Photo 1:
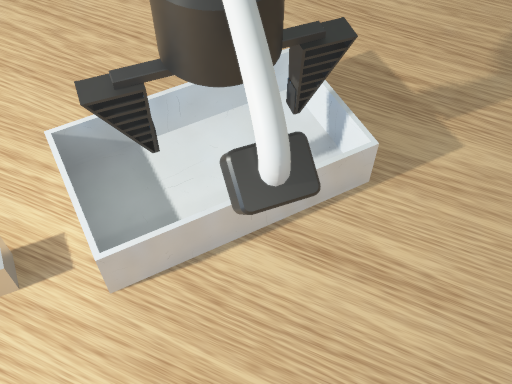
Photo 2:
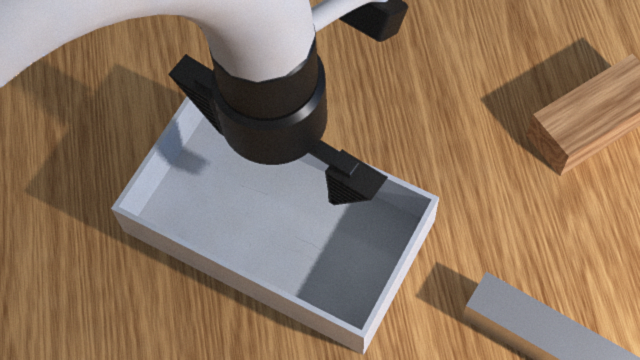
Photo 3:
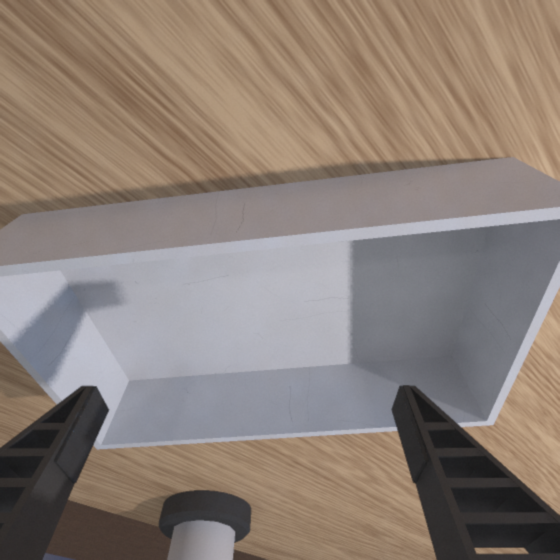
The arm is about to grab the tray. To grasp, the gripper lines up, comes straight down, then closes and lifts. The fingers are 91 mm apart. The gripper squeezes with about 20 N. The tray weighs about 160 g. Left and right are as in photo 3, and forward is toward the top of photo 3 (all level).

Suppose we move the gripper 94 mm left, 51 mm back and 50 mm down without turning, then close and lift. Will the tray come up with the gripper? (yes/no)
yes

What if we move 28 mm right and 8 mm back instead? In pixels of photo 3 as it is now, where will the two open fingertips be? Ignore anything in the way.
(197, 412) and (475, 412)

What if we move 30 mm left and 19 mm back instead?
(33, 430) and (295, 430)

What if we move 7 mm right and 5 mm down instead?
(130, 385) and (411, 385)

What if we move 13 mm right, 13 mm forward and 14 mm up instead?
(114, 414) and (470, 414)

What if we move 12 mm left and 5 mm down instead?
(72, 384) and (353, 384)

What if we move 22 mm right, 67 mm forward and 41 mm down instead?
(165, 137) and (476, 136)

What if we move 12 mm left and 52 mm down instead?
(126, 294) and (334, 293)
